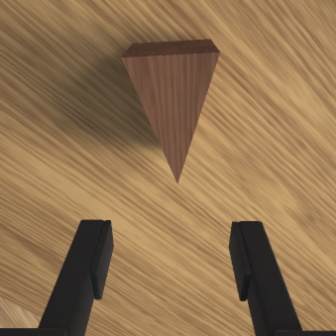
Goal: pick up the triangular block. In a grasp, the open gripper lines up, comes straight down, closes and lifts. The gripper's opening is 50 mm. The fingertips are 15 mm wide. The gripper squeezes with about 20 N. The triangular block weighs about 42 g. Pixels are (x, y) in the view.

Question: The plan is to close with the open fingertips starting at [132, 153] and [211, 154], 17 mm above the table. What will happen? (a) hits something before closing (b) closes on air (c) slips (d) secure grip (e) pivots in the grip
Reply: d
